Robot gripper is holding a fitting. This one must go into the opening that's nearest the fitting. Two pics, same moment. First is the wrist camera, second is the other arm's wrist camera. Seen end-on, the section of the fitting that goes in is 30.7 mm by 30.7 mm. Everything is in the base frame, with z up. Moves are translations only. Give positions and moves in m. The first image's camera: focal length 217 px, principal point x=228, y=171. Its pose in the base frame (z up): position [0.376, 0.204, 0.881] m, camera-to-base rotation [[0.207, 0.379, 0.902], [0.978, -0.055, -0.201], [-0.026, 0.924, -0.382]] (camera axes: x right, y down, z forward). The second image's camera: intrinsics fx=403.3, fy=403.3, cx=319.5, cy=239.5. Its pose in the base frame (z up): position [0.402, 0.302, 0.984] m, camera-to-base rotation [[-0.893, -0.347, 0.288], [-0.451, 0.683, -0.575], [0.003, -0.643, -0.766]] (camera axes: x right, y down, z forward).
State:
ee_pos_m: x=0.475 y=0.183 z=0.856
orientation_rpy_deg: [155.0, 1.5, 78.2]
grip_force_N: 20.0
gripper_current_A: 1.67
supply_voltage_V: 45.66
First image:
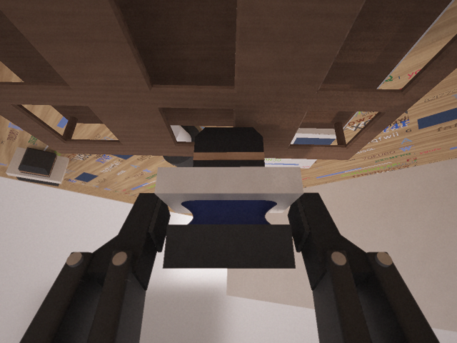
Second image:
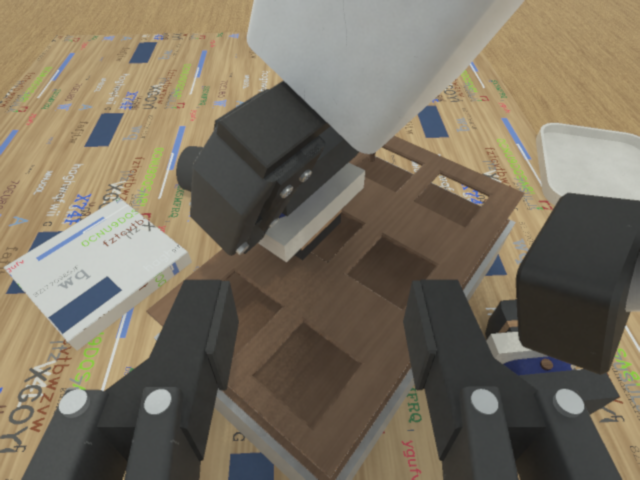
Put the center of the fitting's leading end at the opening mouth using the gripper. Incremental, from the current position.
x=-0.006 y=-0.013 z=-0.003
